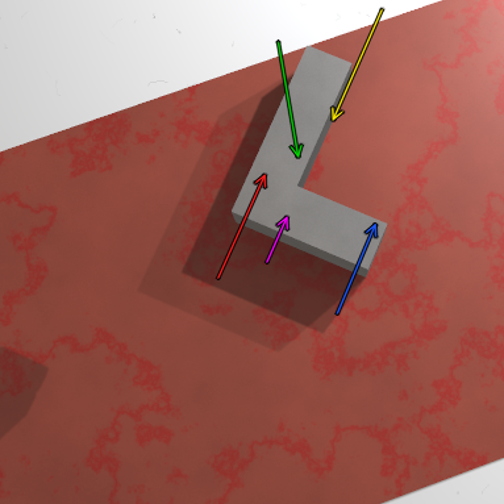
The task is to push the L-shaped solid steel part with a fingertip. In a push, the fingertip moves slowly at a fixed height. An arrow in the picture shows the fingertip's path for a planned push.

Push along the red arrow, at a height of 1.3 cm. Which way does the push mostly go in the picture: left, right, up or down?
up

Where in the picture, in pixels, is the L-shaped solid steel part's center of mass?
(306, 173)

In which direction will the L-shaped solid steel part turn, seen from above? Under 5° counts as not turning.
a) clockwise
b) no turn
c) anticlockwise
a
